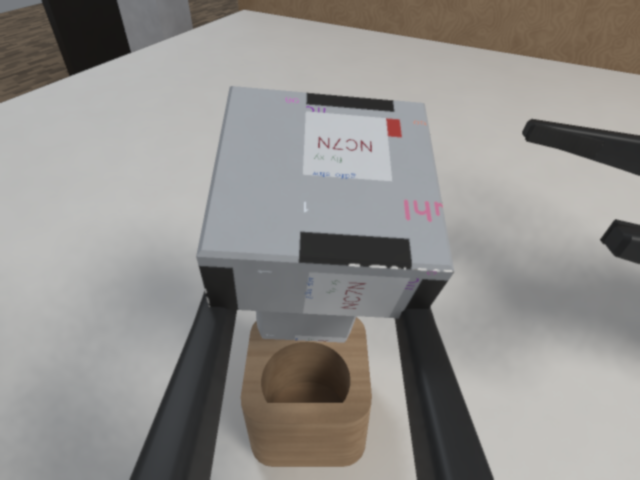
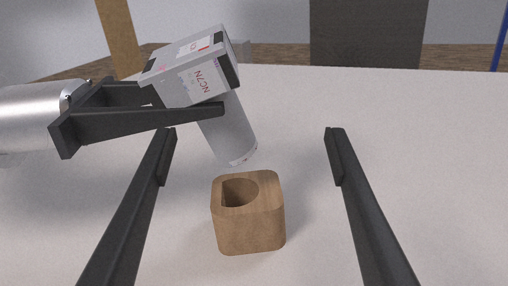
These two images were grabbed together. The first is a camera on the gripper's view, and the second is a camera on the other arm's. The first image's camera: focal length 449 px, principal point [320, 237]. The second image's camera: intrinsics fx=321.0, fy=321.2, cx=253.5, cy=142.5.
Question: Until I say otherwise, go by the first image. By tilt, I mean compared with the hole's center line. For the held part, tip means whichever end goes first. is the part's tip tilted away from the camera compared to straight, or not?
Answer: yes

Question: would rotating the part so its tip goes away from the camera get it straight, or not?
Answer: no

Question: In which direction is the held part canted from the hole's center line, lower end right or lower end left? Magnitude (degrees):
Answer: left, 5 deg

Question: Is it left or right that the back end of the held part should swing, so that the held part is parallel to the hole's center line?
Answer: left

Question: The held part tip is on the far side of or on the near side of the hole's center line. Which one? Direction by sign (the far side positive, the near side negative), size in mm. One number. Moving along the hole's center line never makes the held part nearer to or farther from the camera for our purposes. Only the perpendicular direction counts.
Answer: 4

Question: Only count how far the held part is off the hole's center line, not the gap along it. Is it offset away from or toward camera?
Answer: Away

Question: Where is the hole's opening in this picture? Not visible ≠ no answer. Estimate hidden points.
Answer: [305, 378]

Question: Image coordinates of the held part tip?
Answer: [304, 315]

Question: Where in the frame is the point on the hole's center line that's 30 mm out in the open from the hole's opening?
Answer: [304, 336]

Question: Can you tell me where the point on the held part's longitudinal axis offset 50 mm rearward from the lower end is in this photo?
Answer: [315, 246]

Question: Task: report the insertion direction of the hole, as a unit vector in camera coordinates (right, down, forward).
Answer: [0.00, 0.76, 0.65]

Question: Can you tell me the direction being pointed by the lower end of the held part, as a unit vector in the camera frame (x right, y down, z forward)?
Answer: [-0.10, 0.55, 0.83]

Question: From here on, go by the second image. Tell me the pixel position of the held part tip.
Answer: [235, 151]

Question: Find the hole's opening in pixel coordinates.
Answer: [235, 191]

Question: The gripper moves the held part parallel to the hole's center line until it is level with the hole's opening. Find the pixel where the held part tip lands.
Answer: [240, 191]

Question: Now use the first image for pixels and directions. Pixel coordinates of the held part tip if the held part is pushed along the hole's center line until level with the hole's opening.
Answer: [306, 369]

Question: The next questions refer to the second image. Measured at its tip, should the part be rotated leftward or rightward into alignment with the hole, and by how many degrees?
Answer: Leftward, 16°
